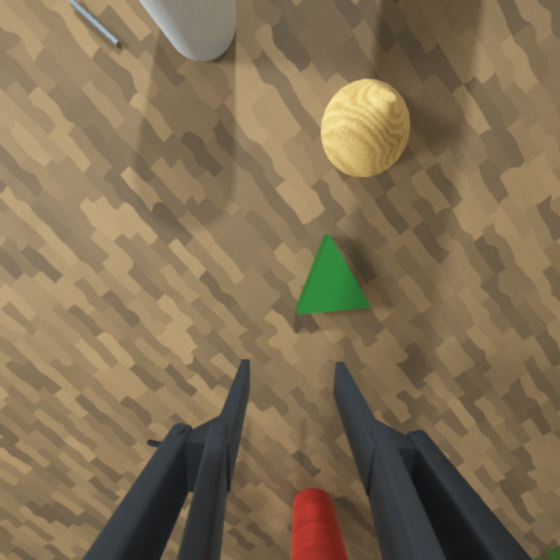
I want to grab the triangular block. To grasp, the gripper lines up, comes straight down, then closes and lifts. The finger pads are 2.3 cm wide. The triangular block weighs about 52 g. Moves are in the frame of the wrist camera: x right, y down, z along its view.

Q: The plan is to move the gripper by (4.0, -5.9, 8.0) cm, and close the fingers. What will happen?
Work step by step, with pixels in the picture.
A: Open fingertips: (302, 280) and (357, 282)
Their height above the table: 0.8 cm
Way in: a finger hits the triangular block at (362, 292).
Answer: A finger hits the triangular block on the way in.

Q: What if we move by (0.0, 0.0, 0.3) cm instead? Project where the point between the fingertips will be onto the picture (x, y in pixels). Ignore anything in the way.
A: (291, 375)

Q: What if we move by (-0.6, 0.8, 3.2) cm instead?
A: (281, 370)
